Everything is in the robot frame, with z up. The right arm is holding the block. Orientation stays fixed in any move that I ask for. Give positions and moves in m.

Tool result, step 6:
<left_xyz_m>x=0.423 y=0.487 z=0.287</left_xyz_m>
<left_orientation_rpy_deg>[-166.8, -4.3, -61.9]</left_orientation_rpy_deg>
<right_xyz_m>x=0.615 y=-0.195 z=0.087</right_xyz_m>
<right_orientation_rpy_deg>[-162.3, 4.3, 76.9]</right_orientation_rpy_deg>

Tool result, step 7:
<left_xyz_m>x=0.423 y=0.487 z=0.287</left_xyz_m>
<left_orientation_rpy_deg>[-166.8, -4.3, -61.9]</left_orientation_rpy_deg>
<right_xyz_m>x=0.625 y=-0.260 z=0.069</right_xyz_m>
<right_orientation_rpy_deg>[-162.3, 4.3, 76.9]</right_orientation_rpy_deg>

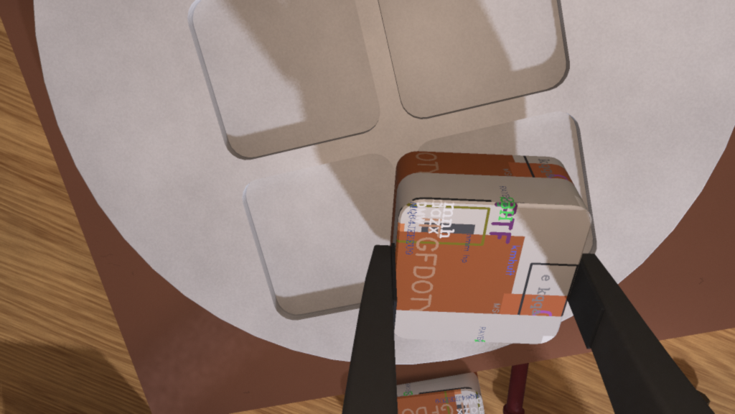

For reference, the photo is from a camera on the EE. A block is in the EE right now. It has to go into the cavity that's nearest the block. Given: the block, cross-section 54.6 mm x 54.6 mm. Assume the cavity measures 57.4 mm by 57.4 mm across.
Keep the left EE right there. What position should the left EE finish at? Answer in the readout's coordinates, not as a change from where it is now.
x=0.423 y=0.487 z=0.287
